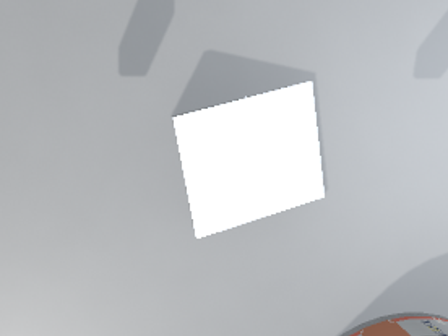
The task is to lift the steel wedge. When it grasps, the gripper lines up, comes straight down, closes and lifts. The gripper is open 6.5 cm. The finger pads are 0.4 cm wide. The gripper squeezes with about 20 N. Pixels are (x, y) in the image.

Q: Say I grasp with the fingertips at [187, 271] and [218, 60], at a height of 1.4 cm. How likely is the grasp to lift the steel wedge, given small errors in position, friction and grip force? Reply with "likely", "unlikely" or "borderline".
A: borderline
